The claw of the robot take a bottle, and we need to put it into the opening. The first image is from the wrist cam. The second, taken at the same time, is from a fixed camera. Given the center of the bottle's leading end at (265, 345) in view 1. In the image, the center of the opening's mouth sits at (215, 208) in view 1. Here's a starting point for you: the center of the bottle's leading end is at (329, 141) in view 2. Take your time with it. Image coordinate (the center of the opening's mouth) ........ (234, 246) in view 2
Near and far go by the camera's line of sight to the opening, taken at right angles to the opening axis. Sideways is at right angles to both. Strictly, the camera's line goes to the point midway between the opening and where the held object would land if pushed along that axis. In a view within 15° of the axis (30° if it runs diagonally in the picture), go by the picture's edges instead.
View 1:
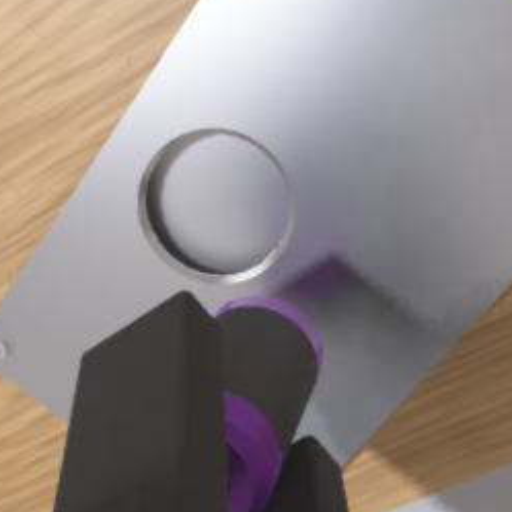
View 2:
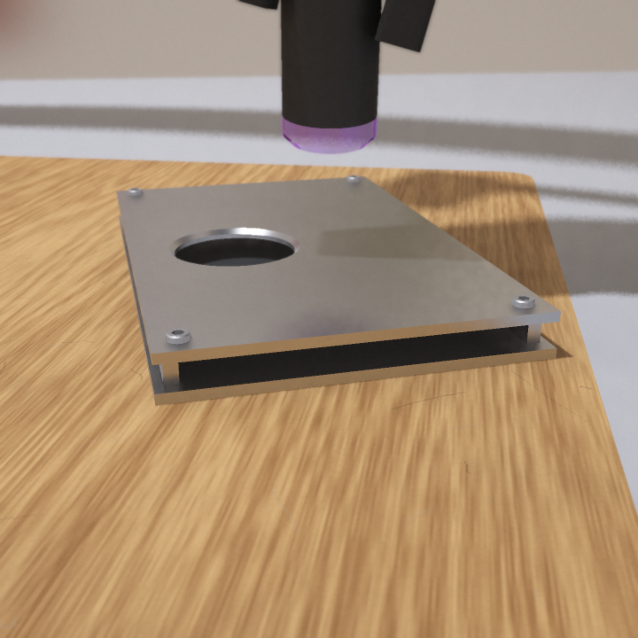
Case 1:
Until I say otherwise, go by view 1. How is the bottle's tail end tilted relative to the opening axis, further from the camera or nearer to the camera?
Further

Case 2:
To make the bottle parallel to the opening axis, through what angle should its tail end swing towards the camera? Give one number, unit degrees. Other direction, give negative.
+8

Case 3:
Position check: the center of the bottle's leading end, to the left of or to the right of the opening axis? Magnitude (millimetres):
Right, 21.0 mm

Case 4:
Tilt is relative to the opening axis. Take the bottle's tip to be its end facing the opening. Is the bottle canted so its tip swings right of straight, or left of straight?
Right

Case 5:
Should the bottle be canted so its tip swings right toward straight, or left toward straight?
Left

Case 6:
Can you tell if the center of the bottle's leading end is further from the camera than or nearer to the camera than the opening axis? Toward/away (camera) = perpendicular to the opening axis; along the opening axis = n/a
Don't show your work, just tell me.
Further

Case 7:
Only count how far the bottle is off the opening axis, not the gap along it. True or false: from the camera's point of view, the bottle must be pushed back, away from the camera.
False
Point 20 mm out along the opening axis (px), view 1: (195, 234)
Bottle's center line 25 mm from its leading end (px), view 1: (228, 414)
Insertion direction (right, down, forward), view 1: [0.19, -0.35, 0.92]
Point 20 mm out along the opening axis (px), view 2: (231, 167)
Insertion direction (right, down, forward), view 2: [0.00, 0.93, 0.37]
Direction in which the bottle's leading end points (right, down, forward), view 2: [-0.01, 0.87, 0.50]
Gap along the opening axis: 26.4 mm
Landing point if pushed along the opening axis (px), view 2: (328, 247)
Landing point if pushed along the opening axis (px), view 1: (282, 299)

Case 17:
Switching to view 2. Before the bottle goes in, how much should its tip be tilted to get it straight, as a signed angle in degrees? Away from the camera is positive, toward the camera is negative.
-8°

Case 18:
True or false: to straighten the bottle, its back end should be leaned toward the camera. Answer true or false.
false
